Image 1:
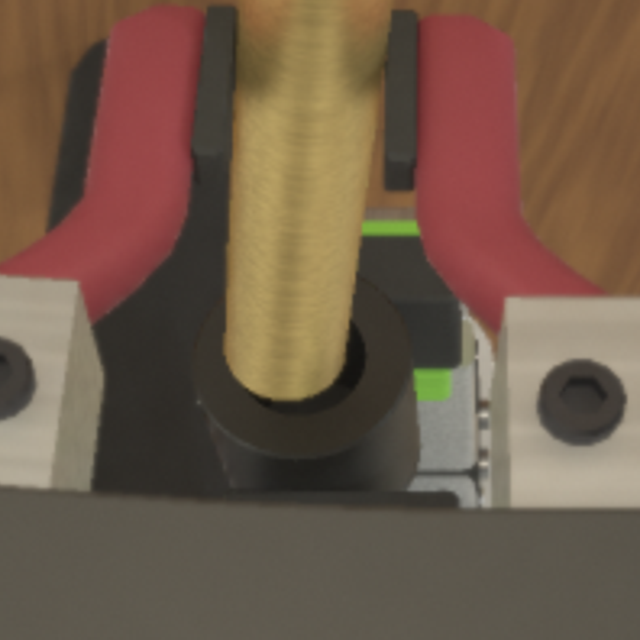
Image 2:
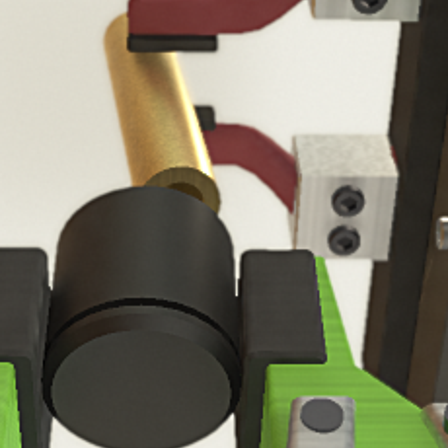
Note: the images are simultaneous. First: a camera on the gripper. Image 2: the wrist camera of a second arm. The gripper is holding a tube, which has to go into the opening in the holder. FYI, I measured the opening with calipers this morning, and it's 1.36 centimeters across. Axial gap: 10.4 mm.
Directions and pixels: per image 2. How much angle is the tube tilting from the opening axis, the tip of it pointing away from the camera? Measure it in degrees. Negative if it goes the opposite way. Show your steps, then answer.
Tip at (179, 204)
50 mm back along its center line: (141, 59)
If it were straight, that would be at (179, 18)
The difference has a component of 38.6 px away from the camera
At about 5.25 px/mm, that's 38.6 / 5.25 = 7.4 mm
Its back end leans asin(7.4 / 50) = 9° that way, so its tip points towards the camera
Final answer: -9
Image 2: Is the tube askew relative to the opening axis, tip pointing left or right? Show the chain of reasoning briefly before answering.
Tip at (179, 204)
50 mm back along its center line: (141, 59)
If it were straight, that would be at (179, 18)
The difference has a component of 37.6 px left
At about 6.04 px/mm, that's 37.6 / 6.04 = 6.2 mm
Its back end leans asin(6.2 / 50) = 7° that way, so its tip points right
Final answer: Right
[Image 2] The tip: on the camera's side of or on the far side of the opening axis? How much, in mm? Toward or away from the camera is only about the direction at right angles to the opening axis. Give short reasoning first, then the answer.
Image 2: tip at (179, 204), opening at (145, 255)
Image 1: tip at (284, 349), opening at (301, 357)
Let g be the gap along the axis, d the offset away from image 2's camera, and s the offset to the right in image 2
s ≈ 4.3 mm
In image 2 it looks 7.0 mm out along the axis: 0.64 g - 0.77 d + 0.01 s = 7.0
In image 1 it looks -1.4 mm across the axis (right is positive): 0.97 d - 0.23 s = -1.4
Solving: g = 10.4 mm, d = -0.4 mm
Final answer: Camera's side, 0.4 mm
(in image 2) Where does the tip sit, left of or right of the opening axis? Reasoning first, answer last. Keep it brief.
Tip at (179, 204), opening at (145, 255)
Gap along the axis ≈ 10.4 mm
Pushed straight in, it lands at (179, 253)
Its miss has a component of 33.4 px right
Scale that way ≈ 7.73 px/mm
Offset = 33.4 / 7.73 = 4.3 mm
Final answer: Right
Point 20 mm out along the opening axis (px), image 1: (280, 263)
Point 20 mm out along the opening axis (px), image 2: (148, 164)
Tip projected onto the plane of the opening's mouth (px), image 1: (295, 394)
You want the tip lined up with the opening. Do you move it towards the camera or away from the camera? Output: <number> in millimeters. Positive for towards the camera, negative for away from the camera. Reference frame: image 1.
-4.1
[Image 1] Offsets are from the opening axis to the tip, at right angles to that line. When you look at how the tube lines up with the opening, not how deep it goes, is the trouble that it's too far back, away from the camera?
No
